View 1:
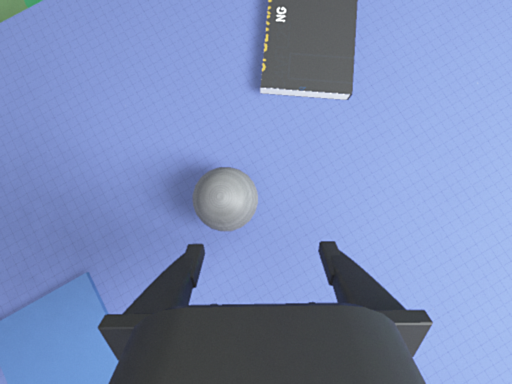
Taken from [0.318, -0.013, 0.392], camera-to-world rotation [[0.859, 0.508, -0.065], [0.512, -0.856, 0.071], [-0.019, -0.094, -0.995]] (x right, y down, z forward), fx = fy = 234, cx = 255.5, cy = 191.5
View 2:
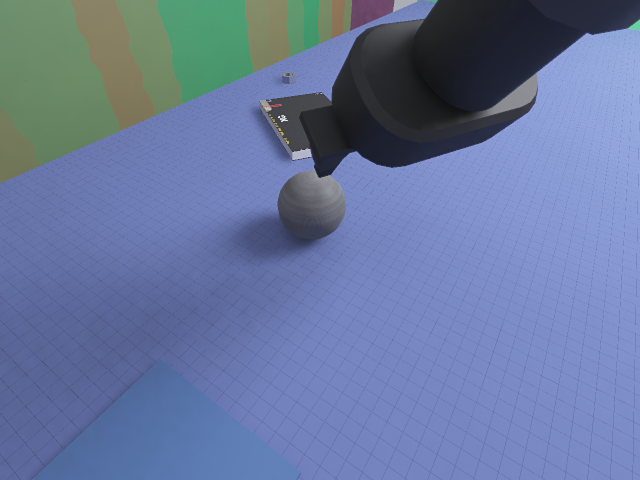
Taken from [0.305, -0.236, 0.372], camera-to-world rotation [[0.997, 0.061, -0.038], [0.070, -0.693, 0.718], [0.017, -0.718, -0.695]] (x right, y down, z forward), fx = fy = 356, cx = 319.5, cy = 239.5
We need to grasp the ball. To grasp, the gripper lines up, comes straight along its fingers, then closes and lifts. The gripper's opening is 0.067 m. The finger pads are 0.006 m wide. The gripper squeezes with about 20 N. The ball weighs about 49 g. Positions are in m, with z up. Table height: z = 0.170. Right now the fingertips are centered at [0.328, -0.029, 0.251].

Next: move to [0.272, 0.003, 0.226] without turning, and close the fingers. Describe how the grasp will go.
The fingers miss it, and close on air.
